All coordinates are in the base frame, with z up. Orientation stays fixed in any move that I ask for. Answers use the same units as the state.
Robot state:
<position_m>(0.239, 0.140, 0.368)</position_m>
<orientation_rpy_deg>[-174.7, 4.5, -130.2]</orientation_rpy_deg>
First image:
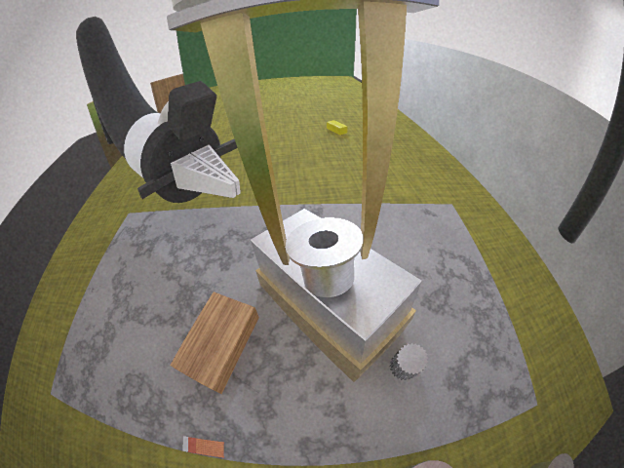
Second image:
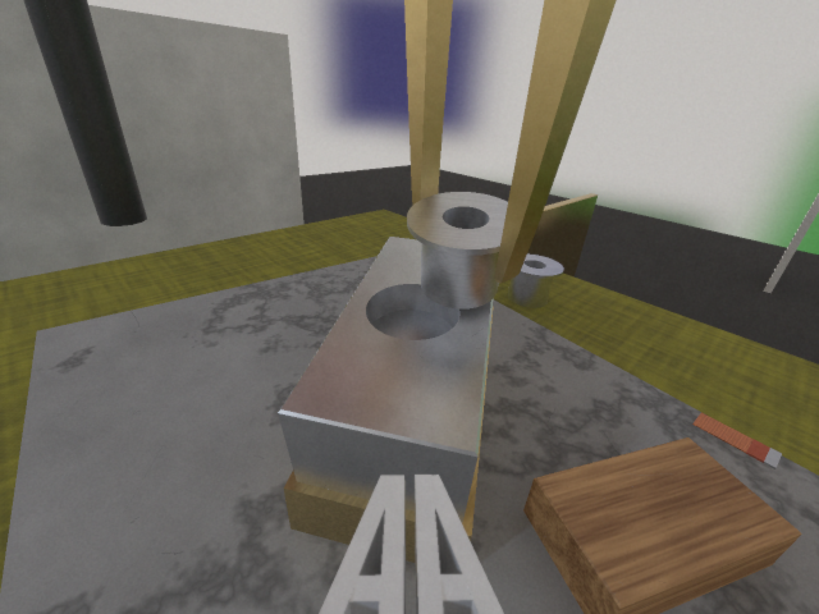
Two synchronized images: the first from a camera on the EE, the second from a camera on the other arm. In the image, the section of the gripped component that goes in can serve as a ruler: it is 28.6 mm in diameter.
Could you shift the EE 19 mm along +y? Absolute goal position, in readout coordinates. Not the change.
(0.239, 0.159, 0.368)

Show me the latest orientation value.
[-174.7, 4.5, -130.2]
